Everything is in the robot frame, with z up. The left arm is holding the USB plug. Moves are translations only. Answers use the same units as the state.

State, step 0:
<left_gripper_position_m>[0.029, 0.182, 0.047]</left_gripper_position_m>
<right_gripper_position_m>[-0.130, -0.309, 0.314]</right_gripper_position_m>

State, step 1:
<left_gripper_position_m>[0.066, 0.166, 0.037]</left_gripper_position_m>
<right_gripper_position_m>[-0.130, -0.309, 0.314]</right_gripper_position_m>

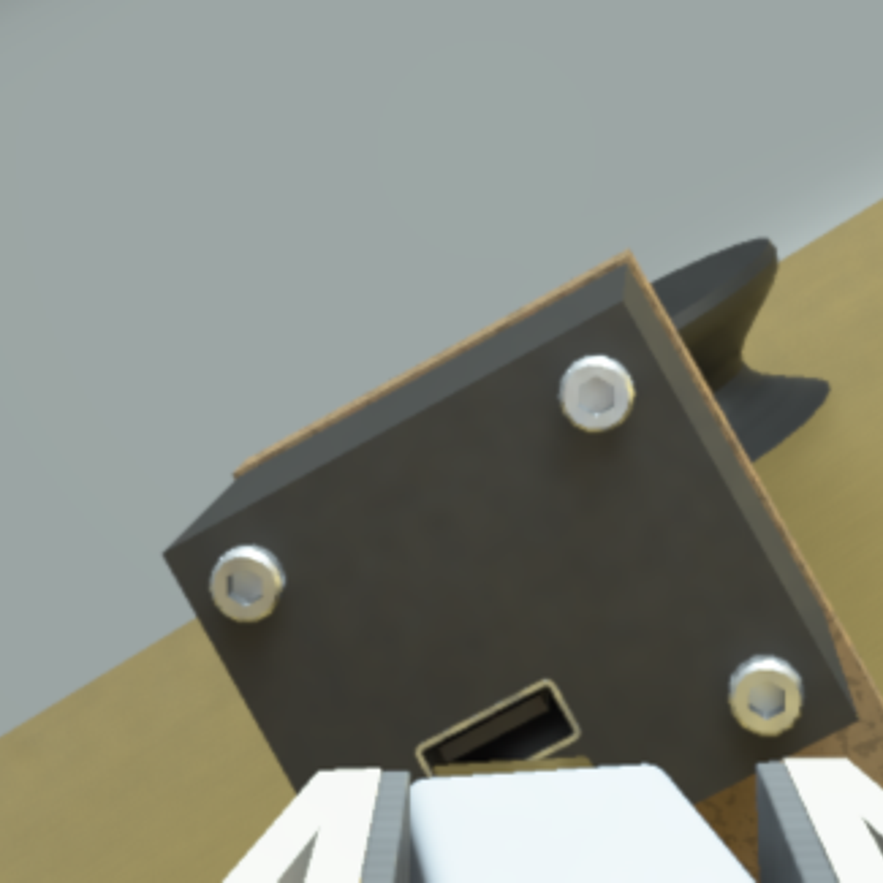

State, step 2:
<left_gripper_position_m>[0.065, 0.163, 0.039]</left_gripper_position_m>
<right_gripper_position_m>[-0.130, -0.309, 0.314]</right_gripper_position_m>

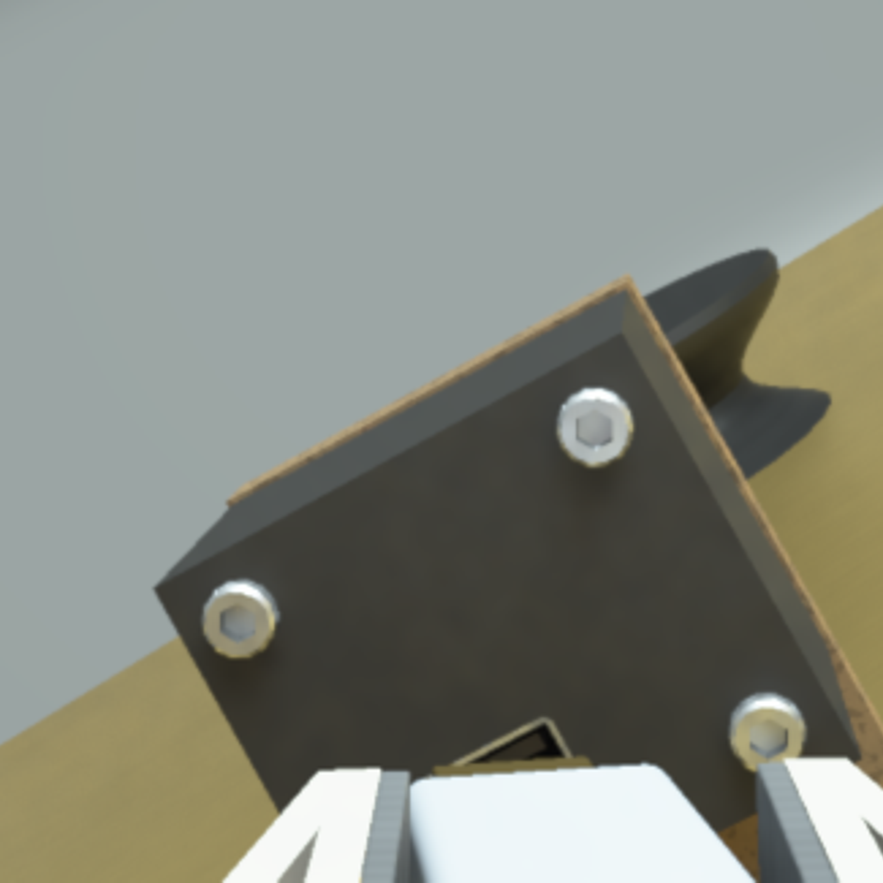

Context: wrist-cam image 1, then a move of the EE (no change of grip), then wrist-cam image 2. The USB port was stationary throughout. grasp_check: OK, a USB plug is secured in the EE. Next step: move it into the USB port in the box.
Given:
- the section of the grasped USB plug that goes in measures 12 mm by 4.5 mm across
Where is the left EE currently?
[0.065, 0.163, 0.039]
